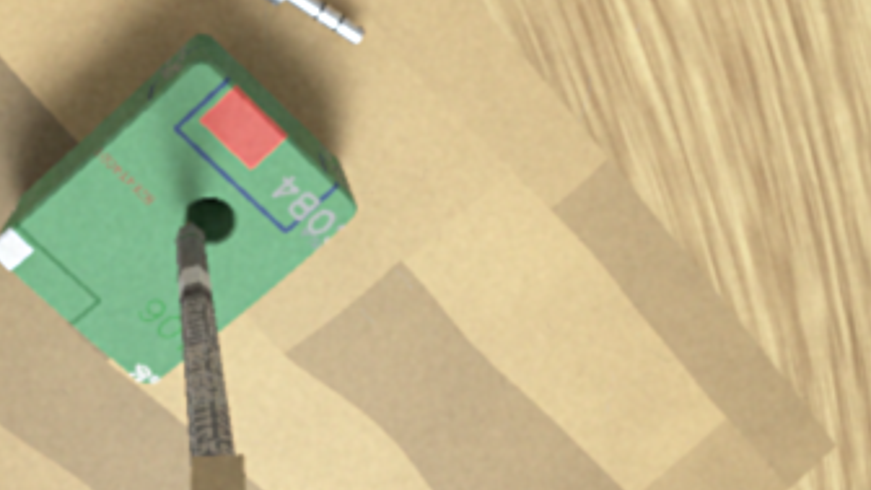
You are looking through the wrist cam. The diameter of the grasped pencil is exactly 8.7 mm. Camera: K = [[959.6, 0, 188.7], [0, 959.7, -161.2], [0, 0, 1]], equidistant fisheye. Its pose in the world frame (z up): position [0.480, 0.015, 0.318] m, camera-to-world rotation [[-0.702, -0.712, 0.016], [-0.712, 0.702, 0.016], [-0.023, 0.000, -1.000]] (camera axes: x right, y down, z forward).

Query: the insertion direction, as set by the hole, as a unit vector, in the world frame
[0.00, 0.00, -1.00]
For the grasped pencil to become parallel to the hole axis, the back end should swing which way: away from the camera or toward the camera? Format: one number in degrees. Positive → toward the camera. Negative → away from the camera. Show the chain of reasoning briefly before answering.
If it were straight, the grasped pencil would be seen about 23° from end-on
It's seen about 22° from end-on
Its back end leans 23 - 22 = 1° toward the camera, so its leading end points away from the camera
Answer: -1
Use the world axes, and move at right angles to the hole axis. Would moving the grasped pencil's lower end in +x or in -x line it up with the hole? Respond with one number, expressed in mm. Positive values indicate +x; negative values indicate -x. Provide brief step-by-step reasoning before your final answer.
Move right ≈ 6.8 mm, along [-0.72, -0.69, 0.00]
Move away from the camera ≈ -0.8 mm, along [-0.69, 0.72, 0.00]
x: 6.8 × -0.72 + -0.8 × -0.69 = -4.3 mm
Answer: -4.3
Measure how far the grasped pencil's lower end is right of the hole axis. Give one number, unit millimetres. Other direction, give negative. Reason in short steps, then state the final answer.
Leading end at [187, 222], hole at [210, 220]
Gap along the axis ≈ 0.2 mm
Pushed straight in, it lands at [188, 222]
Its miss has a component of 22.1 px left
Scale that way ≈ 3.26 px/mm
Offset = 22.1 / 3.26 = 6.8 mm
Answer: -6.8
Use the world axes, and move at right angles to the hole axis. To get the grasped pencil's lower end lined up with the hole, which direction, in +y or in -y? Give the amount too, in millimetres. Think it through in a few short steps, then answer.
Move right ≈ 6.8 mm, along [-0.72, -0.69, 0.00]
Move away from the camera ≈ -0.8 mm, along [-0.69, 0.72, 0.00]
y: 6.8 × -0.69 + -0.8 × 0.72 = -5.3 mm
Answer: -y, 5.3 mm
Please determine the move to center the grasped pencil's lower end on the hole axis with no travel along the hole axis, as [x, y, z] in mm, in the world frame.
[-4.3, -5.3, 0.0]
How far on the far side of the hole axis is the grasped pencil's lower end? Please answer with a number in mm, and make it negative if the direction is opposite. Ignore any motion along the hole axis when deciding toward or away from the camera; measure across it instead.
0.8
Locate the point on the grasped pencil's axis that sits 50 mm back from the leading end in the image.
[195, 293]
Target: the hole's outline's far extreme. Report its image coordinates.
[209, 242]
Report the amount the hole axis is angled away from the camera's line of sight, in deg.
23 degrees
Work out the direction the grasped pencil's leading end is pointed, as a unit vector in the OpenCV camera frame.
[-0.04, 0.01, 1.00]
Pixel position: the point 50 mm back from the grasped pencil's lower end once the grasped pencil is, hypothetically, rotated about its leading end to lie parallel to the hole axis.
[183, 294]
